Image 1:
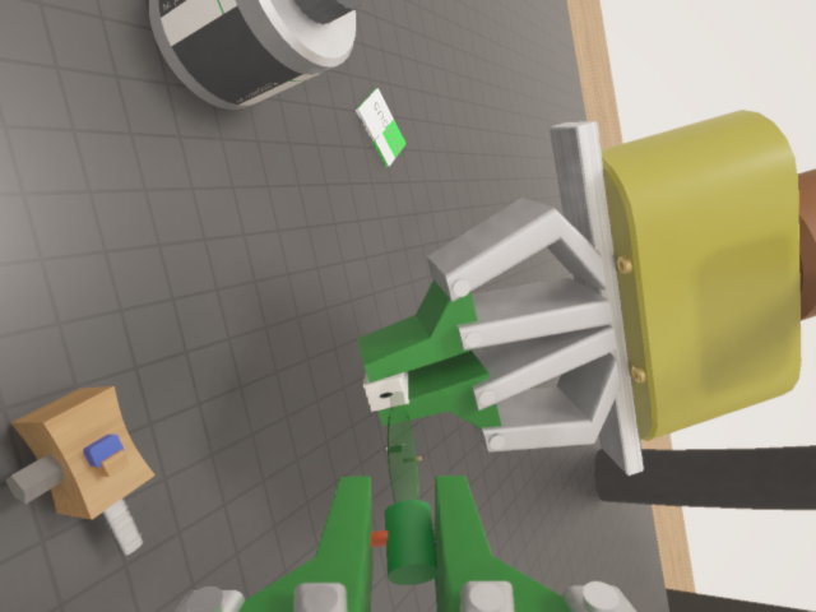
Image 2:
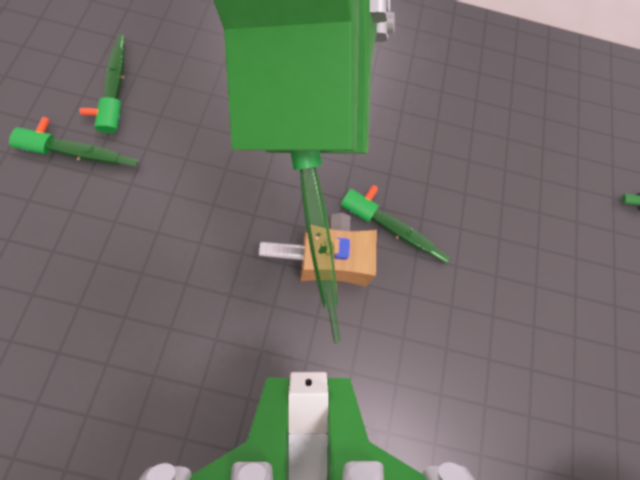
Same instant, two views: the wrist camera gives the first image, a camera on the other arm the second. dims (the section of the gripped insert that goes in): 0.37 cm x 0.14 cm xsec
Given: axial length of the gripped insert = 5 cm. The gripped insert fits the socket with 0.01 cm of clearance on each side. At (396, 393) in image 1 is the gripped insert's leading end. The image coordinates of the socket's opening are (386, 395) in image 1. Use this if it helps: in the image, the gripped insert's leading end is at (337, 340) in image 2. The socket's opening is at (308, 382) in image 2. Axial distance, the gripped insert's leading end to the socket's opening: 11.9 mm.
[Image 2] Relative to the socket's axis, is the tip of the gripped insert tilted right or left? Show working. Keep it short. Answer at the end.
Tip at (337, 340)
30 mm back along its center line: (313, 200)
If it were straight, that would be at (339, 197)
The difference has a component of 26.5 px left
At about 5.04 px/mm, that's 26.5 / 5.04 = 5.3 mm
Its rear end leans asin(5.3 / 30) = 10° that way, so its tip points right
=> Right
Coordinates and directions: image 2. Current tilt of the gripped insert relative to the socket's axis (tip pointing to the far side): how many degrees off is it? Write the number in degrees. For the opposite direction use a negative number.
2
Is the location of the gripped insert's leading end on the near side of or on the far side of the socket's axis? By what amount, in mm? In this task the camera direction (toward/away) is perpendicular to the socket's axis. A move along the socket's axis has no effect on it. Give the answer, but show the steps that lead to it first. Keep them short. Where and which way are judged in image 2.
Image 2: tip at (337, 340), socket at (308, 382)
Image 1: tip at (396, 393), socket at (386, 395)
Let g be the gap along the axis, d the offset away from image 2's camera, and s the offset to the right in image 2
s ≈ 6.1 mm
In image 2 it looks 8.4 mm out along the axis: 0.89 g + 0.46 d - 0.02 s = 8.4
In image 1 it looks 2.6 mm across the axis (right is positive): -0.96 d - 0.27 s = 2.6
Solving: g = 11.9 mm, d = -4.4 mm
=> Near side, 4.4 mm
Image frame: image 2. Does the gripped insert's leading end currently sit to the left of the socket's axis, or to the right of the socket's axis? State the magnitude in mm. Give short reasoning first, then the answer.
Tip at (337, 340), socket at (308, 382)
Gap along the axis ≈ 11.9 mm
Pushed straight in, it lands at (336, 392)
Its miss has a component of 27.7 px right
Scale that way ≈ 4.54 px/mm
Offset = 27.7 / 4.54 = 6.1 mm
=> Right, 6.1 mm
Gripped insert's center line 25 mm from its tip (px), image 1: (403, 466)
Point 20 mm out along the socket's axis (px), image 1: (383, 435)
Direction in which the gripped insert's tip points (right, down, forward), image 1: [-0.08, -0.49, 0.87]
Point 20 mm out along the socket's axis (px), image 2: (309, 296)
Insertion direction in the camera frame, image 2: [-0.01, 0.99, 0.17]
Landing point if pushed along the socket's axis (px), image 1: (396, 372)
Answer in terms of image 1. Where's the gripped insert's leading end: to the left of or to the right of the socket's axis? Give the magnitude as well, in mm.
Right, 2.7 mm
